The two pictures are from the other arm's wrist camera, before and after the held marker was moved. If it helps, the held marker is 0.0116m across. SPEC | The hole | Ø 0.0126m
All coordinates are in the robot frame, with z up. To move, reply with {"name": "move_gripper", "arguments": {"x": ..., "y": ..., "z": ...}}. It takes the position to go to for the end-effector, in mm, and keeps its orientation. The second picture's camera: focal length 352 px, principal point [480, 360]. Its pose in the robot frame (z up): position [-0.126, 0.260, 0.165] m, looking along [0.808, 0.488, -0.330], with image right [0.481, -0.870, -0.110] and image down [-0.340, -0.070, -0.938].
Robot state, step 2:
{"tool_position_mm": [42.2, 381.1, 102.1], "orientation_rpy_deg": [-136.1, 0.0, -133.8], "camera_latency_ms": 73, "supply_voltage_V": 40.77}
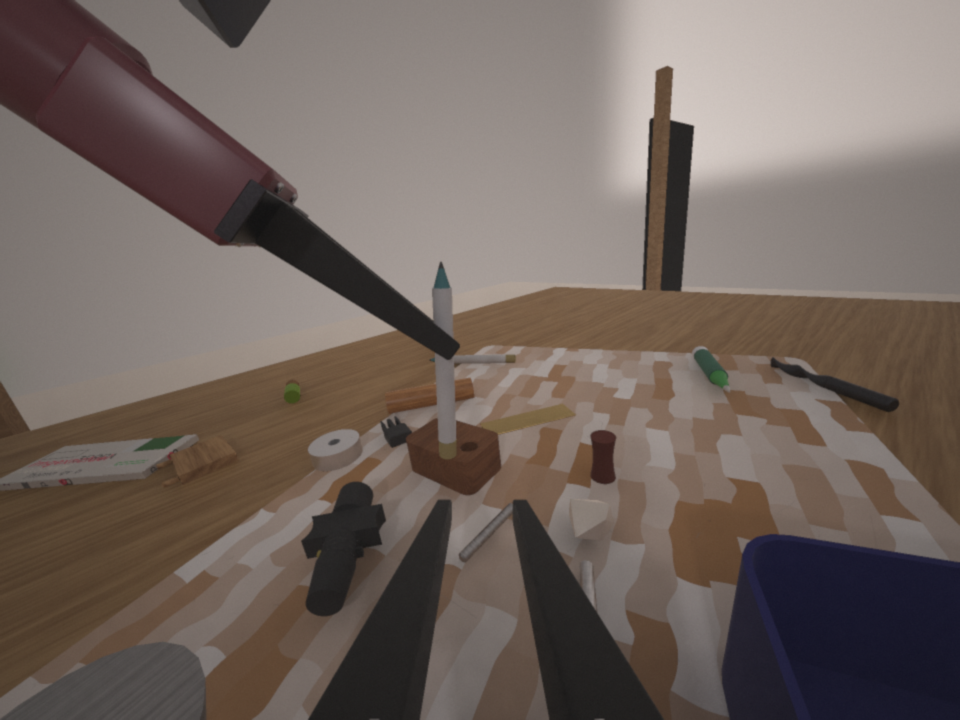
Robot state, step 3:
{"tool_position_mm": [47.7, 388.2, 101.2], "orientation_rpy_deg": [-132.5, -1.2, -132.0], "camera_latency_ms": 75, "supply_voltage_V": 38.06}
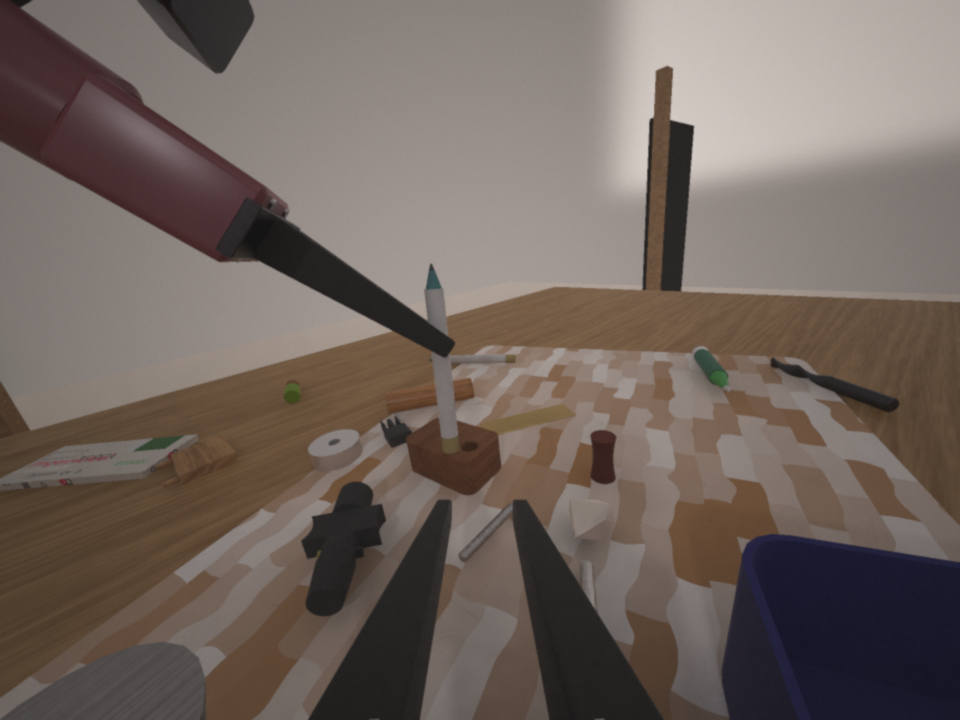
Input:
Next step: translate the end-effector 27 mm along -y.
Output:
{"name": "move_gripper", "arguments": {"x": 47.7, "y": 361.2, "z": 101.2}}

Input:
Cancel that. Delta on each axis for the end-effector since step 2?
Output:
[5.5, 7.1, -0.9]
